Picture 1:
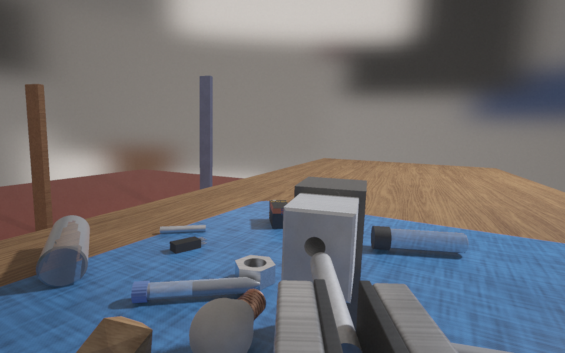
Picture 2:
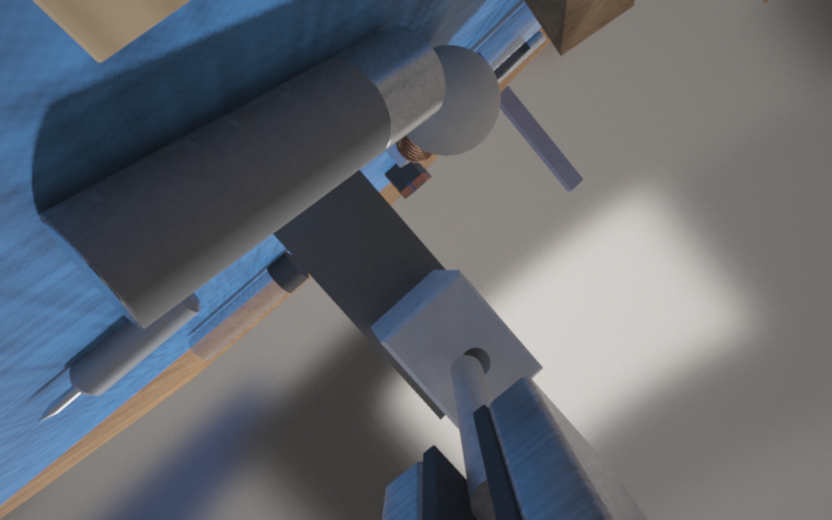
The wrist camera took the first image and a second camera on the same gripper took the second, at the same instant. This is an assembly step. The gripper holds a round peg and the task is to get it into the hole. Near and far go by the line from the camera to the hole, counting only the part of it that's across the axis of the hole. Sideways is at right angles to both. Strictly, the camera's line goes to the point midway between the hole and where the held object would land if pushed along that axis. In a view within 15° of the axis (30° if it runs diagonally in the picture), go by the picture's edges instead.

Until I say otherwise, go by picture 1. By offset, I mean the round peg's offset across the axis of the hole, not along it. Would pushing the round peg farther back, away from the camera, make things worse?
Yes

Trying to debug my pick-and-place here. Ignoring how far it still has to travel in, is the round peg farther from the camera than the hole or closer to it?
Farther

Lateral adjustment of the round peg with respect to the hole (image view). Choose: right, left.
Left

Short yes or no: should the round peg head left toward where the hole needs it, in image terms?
Yes

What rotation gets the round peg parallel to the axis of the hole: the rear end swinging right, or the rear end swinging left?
left
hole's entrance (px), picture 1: (314, 247)
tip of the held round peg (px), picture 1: (320, 262)
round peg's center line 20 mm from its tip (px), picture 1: (328, 293)
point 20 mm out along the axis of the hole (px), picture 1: (303, 270)
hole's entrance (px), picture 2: (475, 363)
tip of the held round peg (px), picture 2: (466, 370)
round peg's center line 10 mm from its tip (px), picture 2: (470, 389)
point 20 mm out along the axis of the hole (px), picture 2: (506, 383)
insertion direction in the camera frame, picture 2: [-0.17, 0.02, 0.99]
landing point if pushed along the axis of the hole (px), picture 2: (458, 364)
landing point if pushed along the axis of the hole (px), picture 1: (323, 255)

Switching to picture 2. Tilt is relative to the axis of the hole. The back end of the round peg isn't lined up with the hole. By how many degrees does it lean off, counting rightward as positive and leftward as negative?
-11°

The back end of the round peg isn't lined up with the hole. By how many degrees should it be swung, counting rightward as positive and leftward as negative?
+11°
